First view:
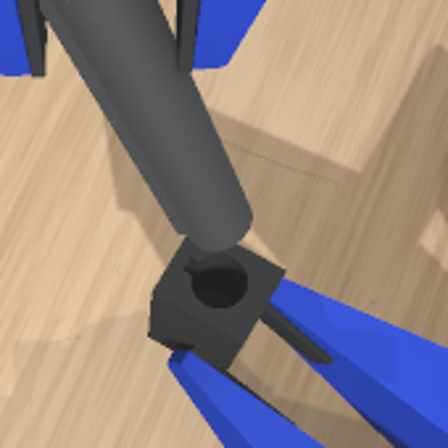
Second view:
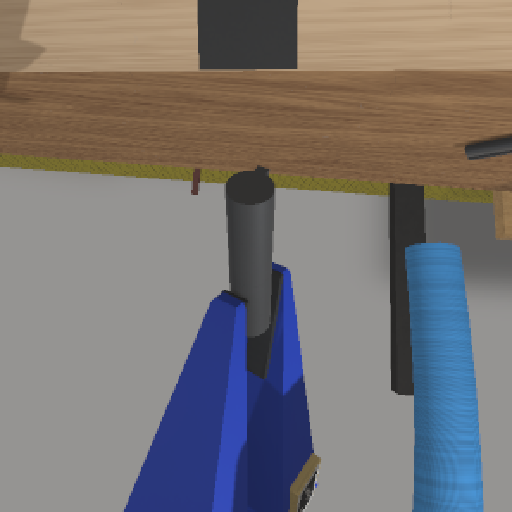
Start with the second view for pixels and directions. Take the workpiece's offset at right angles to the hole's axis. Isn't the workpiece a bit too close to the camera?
No
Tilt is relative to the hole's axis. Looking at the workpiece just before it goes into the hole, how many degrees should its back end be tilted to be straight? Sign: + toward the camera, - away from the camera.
+28°
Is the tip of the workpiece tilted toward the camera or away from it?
toward
